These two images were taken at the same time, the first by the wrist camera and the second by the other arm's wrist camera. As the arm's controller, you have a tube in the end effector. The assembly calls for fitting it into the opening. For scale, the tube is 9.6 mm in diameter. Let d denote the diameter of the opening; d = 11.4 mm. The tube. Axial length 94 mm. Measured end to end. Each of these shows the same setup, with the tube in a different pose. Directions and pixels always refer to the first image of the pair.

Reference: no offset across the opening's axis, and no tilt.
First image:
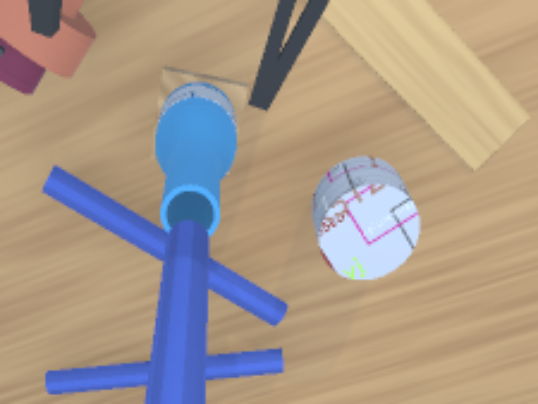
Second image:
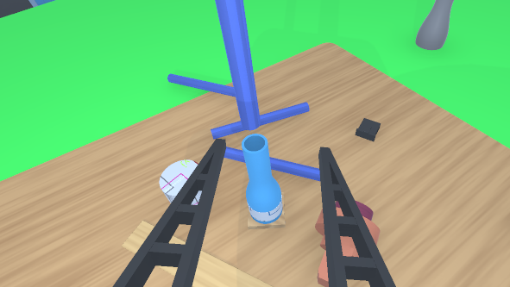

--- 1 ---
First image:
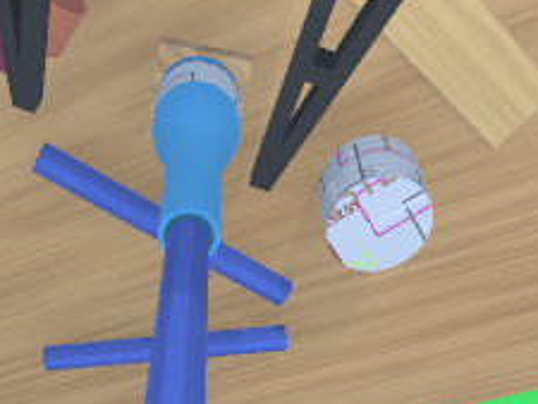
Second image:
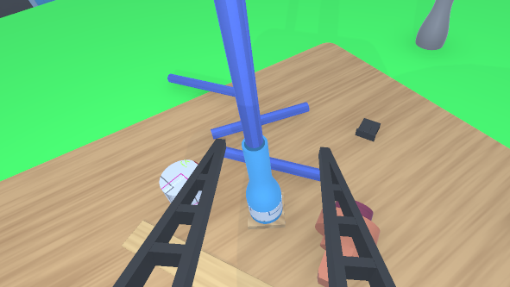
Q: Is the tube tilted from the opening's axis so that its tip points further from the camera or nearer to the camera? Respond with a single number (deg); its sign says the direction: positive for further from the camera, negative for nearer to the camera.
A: +8.1
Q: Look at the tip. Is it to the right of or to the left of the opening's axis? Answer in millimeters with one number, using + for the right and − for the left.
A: -0.1
